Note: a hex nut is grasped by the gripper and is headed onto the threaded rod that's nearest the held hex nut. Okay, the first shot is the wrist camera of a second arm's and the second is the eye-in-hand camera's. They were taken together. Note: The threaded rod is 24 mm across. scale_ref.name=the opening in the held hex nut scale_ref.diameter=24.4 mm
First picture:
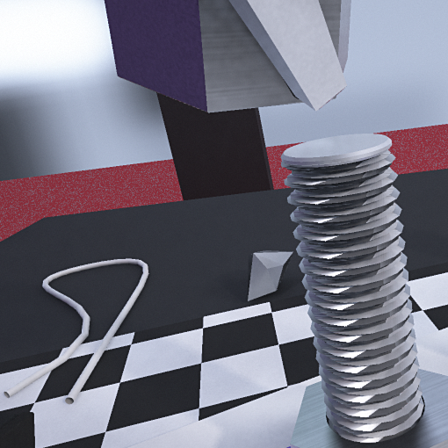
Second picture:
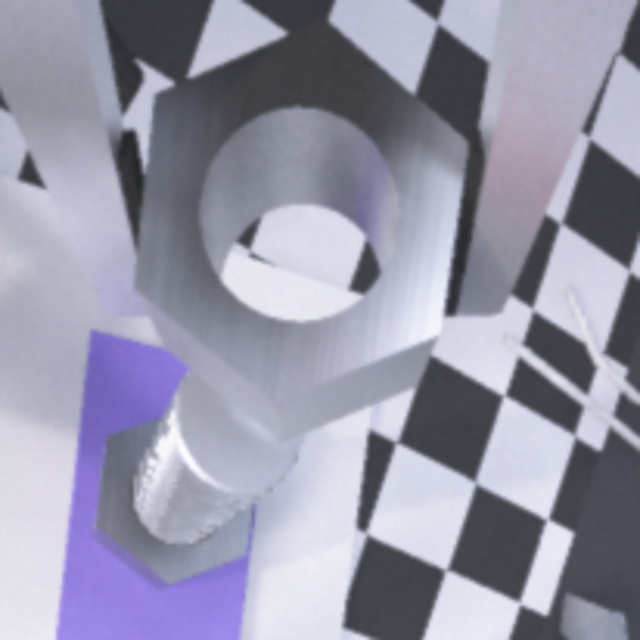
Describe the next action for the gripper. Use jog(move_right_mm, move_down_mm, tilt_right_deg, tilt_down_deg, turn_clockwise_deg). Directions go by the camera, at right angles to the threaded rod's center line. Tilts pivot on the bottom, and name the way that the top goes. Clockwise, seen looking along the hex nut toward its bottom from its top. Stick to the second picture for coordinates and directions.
jog(-5.2, 14.9, 20, -1, 0)
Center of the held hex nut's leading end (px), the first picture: [241, 67]
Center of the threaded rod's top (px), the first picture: [335, 144]
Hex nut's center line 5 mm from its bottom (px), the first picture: [240, 41]
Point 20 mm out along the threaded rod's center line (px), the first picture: [320, 43]
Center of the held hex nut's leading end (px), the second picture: [302, 291]
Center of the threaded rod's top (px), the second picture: [241, 424]
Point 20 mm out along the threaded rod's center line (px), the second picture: [273, 385]
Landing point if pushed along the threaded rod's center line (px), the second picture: [269, 338]
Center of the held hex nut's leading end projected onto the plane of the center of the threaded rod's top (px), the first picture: [259, 158]
